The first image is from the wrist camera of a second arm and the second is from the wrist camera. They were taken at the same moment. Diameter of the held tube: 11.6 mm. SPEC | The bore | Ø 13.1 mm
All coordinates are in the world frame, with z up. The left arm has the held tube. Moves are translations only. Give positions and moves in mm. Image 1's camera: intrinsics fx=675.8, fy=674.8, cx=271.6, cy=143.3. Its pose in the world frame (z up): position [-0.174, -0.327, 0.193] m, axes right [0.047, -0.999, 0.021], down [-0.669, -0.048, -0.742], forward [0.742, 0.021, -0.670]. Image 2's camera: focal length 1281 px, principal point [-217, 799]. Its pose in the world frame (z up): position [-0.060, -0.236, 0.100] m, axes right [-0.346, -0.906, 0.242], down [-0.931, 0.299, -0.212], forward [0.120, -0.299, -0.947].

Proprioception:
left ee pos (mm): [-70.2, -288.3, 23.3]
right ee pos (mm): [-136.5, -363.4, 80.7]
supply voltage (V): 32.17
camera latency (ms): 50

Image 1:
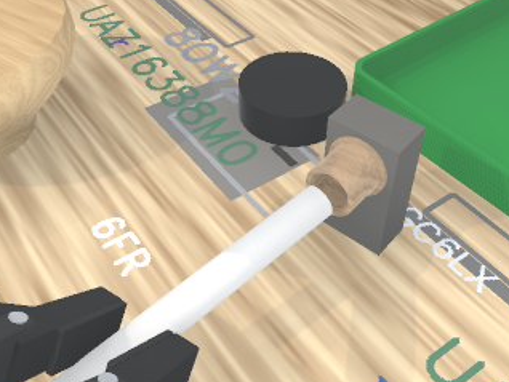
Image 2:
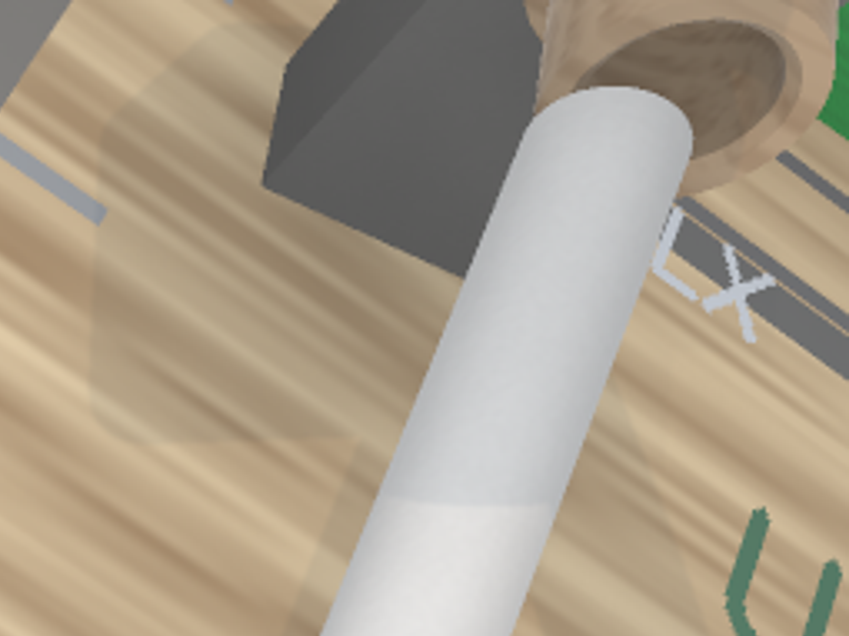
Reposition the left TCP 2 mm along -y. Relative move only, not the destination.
[0.0, -2.0, 0.0]
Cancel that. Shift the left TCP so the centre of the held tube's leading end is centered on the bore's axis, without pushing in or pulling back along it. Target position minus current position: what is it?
[-1.3, -1.8, 4.0]
